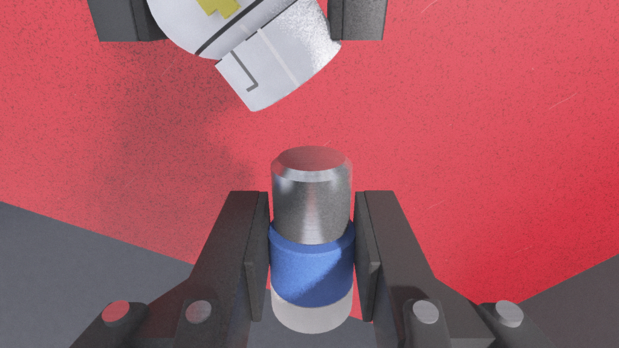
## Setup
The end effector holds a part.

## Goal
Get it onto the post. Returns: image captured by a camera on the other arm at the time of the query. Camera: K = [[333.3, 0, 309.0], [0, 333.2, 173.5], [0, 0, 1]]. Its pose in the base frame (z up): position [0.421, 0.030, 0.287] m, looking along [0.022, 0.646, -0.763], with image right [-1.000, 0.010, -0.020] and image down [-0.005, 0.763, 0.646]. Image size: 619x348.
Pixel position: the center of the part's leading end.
[294, 77]

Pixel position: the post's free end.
[311, 157]

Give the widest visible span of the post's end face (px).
68 px

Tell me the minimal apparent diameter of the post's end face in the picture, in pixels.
26 px

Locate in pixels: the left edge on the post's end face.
[277, 157]

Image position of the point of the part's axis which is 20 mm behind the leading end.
[244, 4]

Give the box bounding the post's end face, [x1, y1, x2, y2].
[277, 145, 345, 171]

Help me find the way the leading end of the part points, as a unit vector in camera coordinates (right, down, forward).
[0.57, 0.72, 0.40]

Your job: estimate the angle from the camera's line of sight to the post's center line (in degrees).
68 degrees

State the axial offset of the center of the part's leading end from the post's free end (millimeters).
20 mm

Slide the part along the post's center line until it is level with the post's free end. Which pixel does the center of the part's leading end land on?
[296, 151]

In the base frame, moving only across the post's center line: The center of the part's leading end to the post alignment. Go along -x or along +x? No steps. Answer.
-x

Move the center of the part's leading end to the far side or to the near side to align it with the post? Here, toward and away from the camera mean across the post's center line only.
near side

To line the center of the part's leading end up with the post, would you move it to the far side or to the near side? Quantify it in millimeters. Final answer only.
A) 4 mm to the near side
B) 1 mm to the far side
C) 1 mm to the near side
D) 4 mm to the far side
A

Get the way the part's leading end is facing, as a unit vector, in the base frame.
[-0.56, 0.81, 0.15]

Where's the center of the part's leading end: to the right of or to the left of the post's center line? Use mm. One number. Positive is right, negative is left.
-4

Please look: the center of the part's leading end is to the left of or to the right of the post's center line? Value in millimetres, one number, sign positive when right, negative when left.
-4

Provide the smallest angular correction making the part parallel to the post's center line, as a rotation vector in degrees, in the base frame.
[4, 9, -33]

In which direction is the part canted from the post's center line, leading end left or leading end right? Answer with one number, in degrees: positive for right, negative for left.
34

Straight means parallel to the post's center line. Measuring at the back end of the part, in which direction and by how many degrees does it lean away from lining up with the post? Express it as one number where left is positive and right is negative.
+34°

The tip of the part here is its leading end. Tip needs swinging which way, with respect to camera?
Toward the camera.

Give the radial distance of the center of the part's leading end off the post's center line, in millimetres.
6 mm
